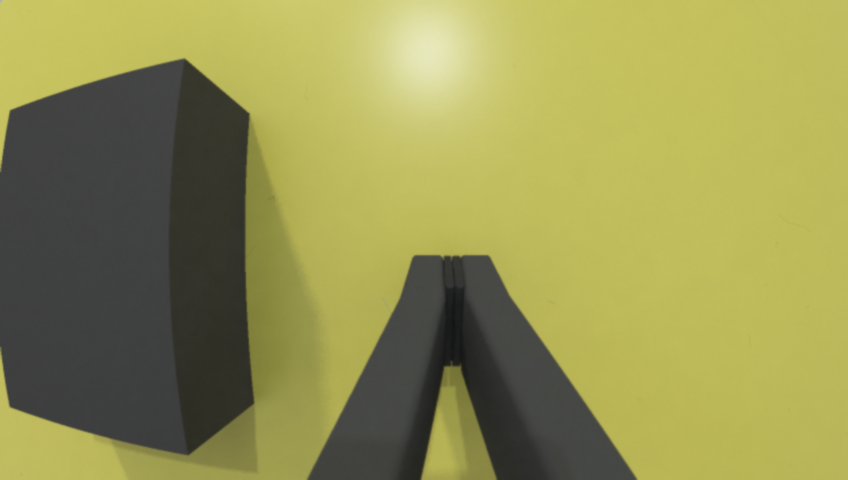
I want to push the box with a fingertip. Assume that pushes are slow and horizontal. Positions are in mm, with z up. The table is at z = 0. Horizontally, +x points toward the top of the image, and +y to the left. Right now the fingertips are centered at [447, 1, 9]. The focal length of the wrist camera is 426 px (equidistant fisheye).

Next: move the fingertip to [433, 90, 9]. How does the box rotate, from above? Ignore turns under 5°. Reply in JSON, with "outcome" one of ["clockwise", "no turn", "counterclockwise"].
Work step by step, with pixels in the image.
The push goes from [450, 295] to [156, 333].
In the image, it goes mostly left.
The center of mass is at [112, 258]. Projected to the push's height, it's at [135, 258].
The push's line passes below the center of mass.
Pushing left, below the center of mass, turns it clockwise.
Answer: {"outcome": "clockwise"}

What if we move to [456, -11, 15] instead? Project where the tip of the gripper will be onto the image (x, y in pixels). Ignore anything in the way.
[499, 263]
